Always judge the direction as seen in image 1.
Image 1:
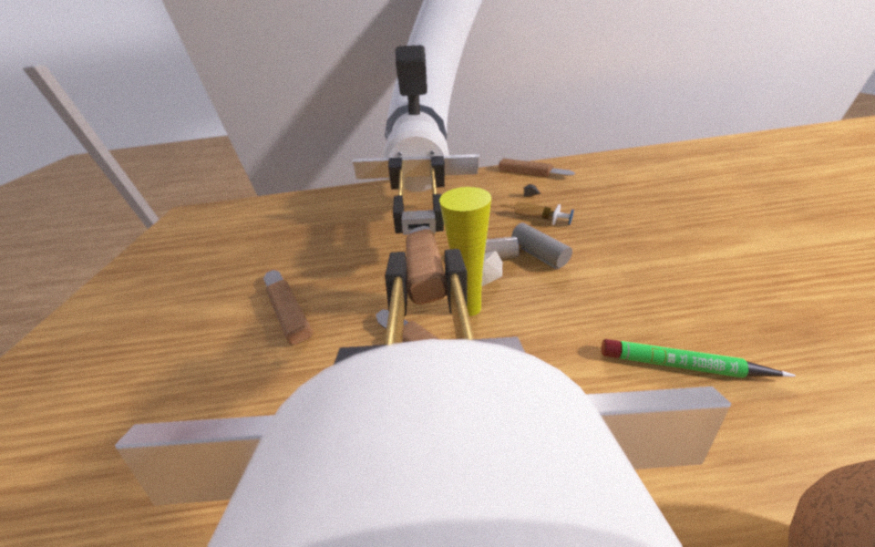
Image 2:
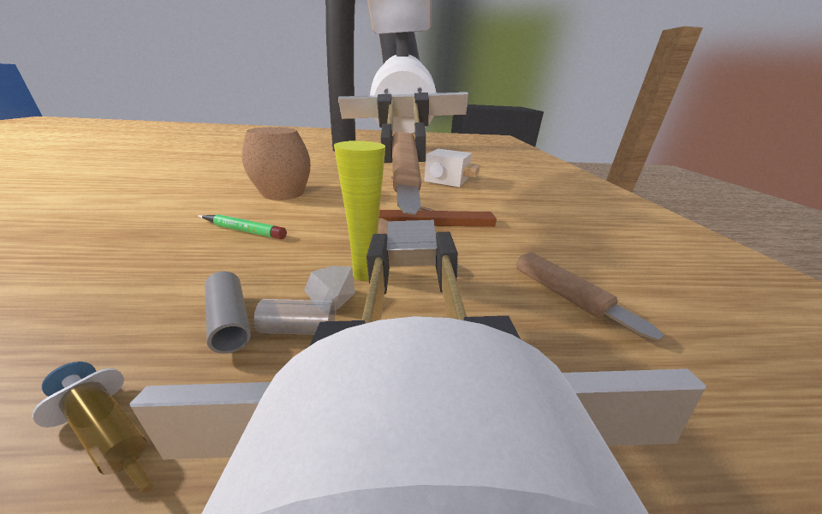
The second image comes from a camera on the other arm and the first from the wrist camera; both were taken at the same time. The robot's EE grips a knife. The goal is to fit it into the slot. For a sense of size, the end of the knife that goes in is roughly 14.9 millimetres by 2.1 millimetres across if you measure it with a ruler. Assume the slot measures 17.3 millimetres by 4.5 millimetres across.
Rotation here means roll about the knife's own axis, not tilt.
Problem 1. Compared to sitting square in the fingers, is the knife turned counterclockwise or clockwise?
counterclockwise
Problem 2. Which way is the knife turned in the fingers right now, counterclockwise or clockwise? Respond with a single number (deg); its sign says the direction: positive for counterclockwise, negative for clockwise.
13
